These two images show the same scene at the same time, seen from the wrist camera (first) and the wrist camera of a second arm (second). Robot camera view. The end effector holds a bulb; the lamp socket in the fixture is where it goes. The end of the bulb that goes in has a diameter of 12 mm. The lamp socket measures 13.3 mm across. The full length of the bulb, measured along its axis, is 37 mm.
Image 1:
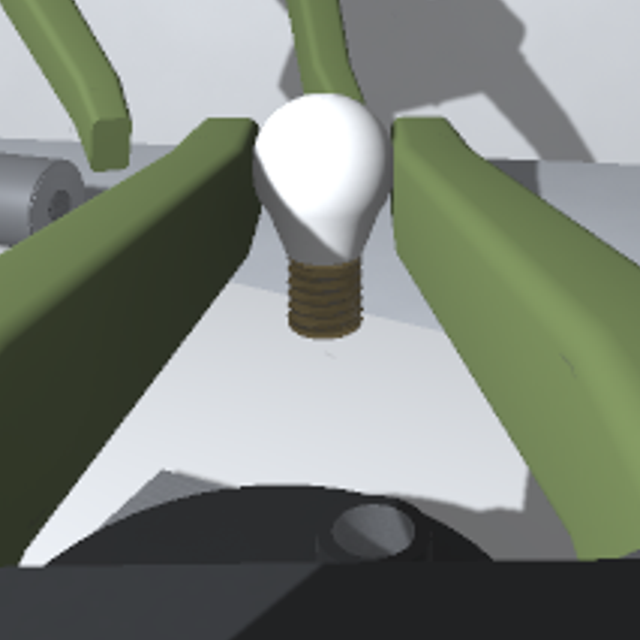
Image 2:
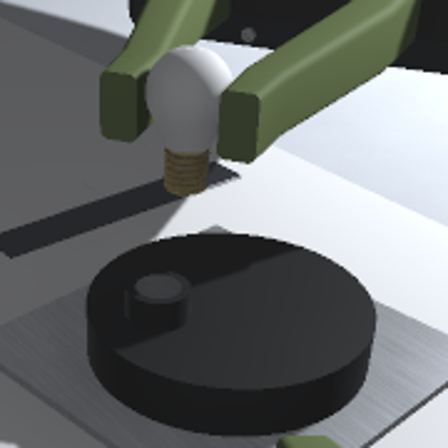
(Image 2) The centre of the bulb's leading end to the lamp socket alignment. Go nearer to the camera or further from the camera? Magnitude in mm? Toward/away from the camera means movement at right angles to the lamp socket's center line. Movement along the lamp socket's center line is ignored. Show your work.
Image 2: leading end at (185, 186), lamp socket at (158, 286)
Image 1: leading end at (325, 324), lamp socket at (373, 530)
Let g be the gap along the axis, d the offset away from image 2's camera, and s the offset to the right in image 2
s ≈ 6.3 mm
In image 2 it looks 26.4 mm out along the axis: 0.85 g + 0.52 d - 0.01 s = 26.4
In image 1 it looks 29.0 mm out along the axis: 0.82 g - 0.54 d - 0.2 s = 29.0
Solving: g = 33.9 mm, d = -4.5 mm
Answer: Further, 4.5 mm

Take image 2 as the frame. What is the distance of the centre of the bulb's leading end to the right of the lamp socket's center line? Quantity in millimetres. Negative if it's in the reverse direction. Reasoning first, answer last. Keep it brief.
Leading end at (185, 186), lamp socket at (158, 286)
Gap along the axis ≈ 33.8 mm
Pushed straight in, it lands at (180, 295)
Its miss has a component of 22.3 px to the right
Scale that way ≈ 3.51 px/mm
Offset = 22.3 / 3.51 = 6.4 mm
Answer: 6.4
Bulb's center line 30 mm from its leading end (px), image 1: (323, 137)
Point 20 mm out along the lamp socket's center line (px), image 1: (373, 413)
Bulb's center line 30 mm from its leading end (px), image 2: (190, 75)
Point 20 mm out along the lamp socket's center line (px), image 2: (160, 224)
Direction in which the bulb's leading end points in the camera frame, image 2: [-0.02, 0.82, 0.58]
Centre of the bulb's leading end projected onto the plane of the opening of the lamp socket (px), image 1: (327, 521)

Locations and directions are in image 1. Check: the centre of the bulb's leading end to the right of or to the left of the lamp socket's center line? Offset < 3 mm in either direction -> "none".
Left

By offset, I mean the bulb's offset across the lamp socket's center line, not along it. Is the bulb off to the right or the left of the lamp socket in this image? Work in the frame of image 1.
The left
